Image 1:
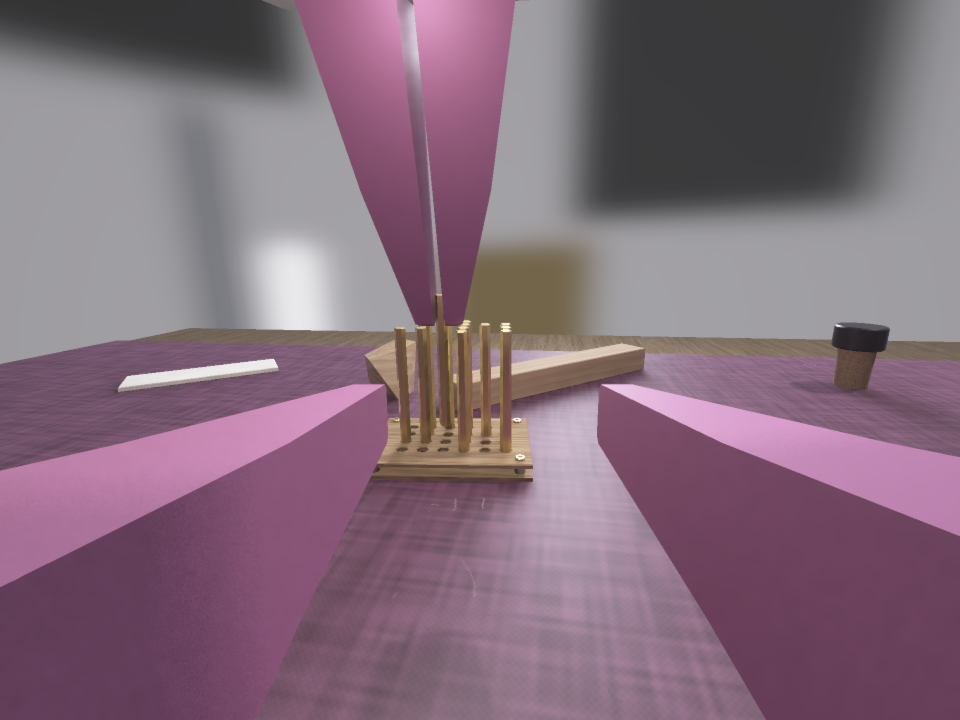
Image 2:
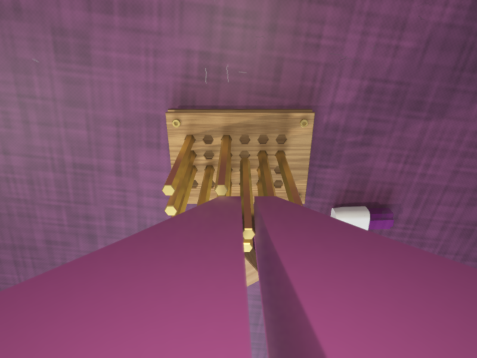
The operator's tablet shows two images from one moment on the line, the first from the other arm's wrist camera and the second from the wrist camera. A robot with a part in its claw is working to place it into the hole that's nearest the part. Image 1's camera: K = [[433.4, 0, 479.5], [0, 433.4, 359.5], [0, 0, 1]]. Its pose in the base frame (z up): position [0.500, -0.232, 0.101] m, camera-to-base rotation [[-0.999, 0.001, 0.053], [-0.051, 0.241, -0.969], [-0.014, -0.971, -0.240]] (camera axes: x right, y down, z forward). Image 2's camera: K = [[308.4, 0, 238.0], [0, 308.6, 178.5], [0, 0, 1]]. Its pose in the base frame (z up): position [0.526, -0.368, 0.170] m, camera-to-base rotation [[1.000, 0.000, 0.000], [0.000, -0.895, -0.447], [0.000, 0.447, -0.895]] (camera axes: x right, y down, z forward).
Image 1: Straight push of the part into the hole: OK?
Yes. It's lined up and straight, so guide it straight in.
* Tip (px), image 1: (445,424)
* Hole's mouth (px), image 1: (445,441)
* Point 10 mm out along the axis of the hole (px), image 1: (445,422)
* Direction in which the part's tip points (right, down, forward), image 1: [0.01, 0.97, 0.24]
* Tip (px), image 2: (244,161)
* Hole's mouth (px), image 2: (244,155)
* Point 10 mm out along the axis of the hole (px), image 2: (245,162)
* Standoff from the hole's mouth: 9.0 mm
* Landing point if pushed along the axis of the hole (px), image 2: (244,155)
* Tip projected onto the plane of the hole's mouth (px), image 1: (445,441)

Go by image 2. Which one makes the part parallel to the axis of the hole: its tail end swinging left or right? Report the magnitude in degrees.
0.0 deg
